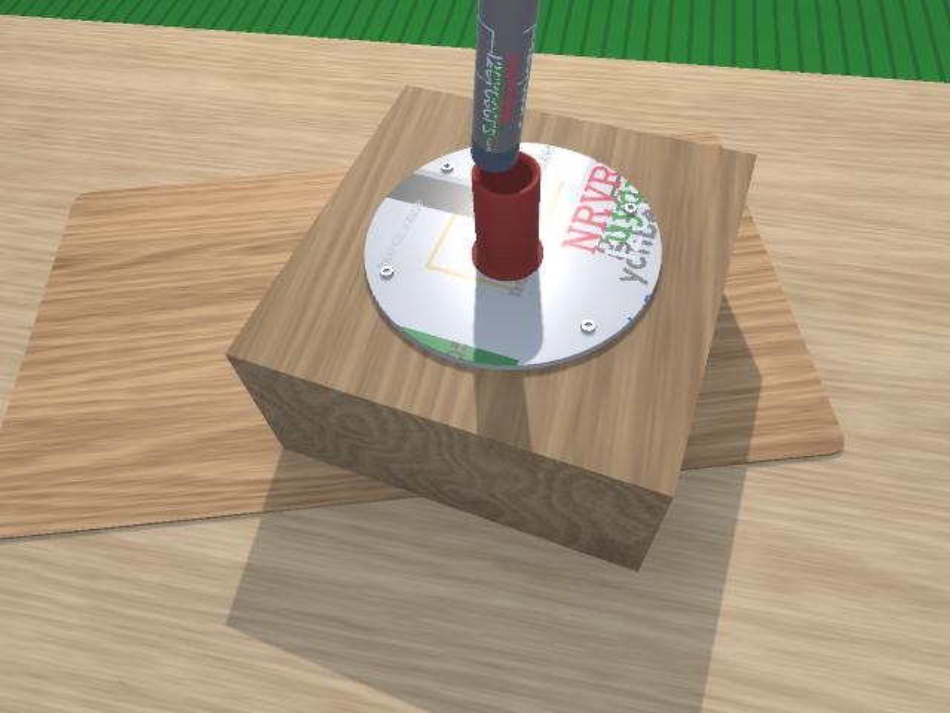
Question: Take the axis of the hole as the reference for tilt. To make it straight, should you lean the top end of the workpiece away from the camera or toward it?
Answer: away
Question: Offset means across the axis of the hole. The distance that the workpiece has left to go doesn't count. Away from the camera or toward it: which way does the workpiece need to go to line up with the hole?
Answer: toward
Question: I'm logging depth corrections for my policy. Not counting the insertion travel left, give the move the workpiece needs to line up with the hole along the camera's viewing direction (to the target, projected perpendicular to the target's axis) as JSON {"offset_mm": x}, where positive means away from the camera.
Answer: {"offset_mm": -1}
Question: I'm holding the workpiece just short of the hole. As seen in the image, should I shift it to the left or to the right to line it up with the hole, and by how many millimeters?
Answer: To the right, 4 mm
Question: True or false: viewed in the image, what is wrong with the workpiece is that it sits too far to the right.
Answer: False
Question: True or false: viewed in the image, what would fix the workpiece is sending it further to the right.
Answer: True
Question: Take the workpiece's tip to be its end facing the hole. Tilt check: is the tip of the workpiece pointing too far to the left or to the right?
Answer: left
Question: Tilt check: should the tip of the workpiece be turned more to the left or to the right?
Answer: right
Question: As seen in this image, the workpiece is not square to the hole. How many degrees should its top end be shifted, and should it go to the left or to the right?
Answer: 5 degrees, to the left
